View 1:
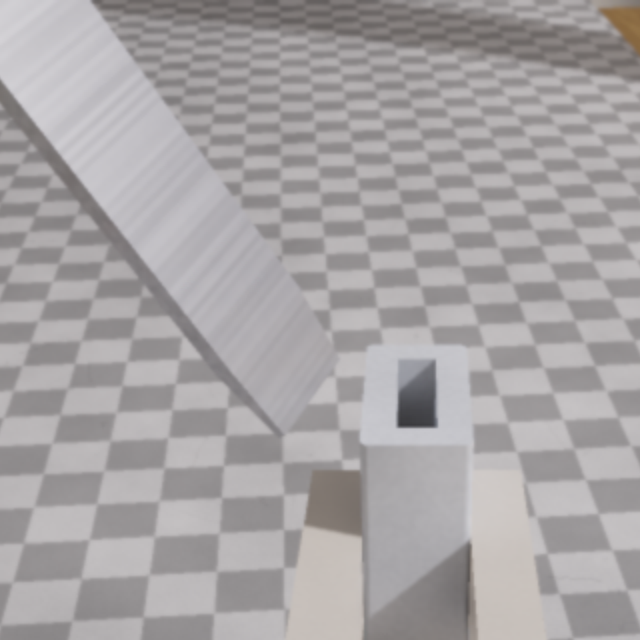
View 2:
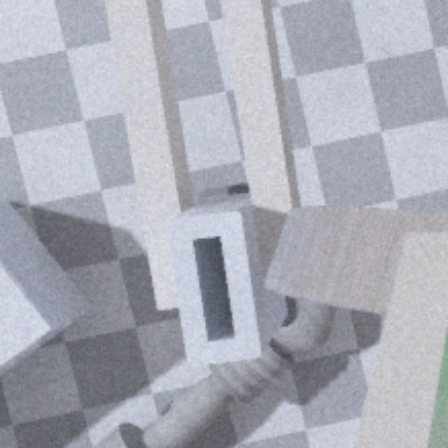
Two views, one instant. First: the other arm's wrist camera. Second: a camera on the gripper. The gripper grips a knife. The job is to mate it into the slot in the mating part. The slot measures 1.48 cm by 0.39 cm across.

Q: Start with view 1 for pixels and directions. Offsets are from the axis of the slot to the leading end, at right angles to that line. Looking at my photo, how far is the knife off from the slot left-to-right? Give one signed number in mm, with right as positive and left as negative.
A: -10.3 mm
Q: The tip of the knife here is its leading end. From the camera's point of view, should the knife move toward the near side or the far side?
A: Toward the far side.
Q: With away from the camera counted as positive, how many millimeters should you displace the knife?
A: 4.4 mm
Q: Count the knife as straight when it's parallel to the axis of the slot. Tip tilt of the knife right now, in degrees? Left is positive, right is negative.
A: -32°
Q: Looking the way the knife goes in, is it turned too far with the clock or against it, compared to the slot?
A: With it
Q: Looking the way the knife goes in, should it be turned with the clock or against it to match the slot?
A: Against it
